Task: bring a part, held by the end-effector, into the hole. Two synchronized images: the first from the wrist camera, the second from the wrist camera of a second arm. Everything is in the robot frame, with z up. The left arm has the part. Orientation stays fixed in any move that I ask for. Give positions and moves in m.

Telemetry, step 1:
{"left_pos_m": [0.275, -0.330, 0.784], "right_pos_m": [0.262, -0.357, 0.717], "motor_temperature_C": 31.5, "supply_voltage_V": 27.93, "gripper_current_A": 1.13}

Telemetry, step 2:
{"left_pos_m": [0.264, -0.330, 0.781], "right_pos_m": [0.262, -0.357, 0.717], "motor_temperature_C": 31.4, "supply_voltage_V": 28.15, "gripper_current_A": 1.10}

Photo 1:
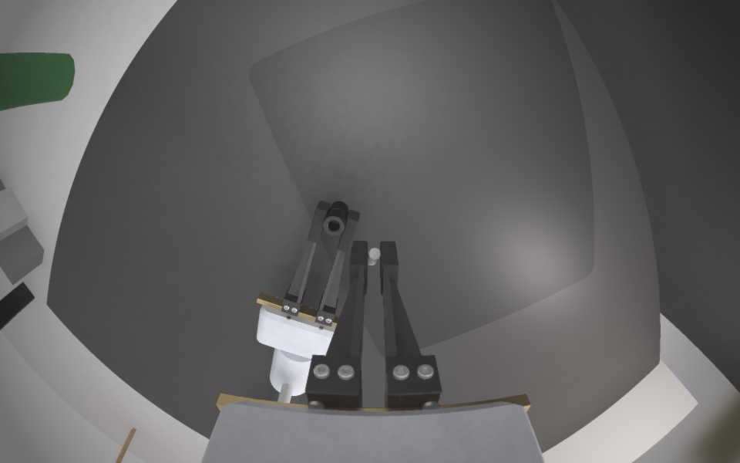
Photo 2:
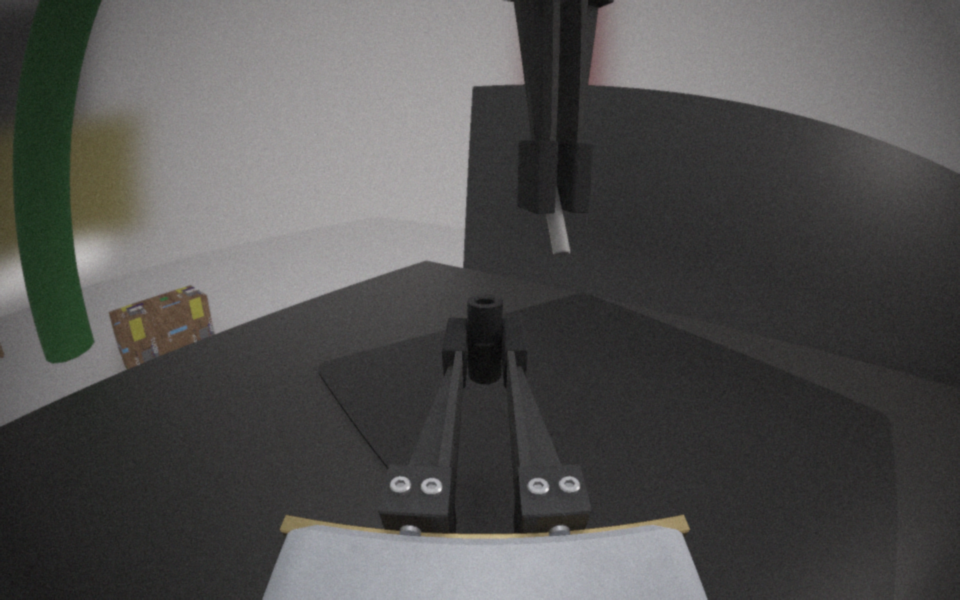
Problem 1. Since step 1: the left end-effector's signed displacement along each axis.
[-0.011, 0.000, -0.003]

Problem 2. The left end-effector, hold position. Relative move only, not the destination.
[0.000, 0.000, 0.000]
